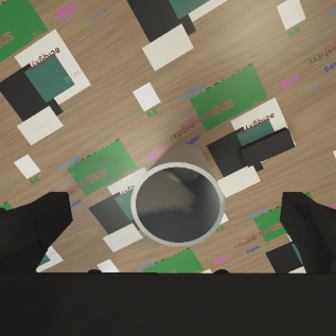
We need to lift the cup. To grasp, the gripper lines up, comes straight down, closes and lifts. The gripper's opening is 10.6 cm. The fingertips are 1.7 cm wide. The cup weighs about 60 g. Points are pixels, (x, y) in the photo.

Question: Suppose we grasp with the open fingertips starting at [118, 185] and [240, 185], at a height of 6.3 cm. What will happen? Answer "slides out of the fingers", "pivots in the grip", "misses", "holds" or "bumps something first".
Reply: holds
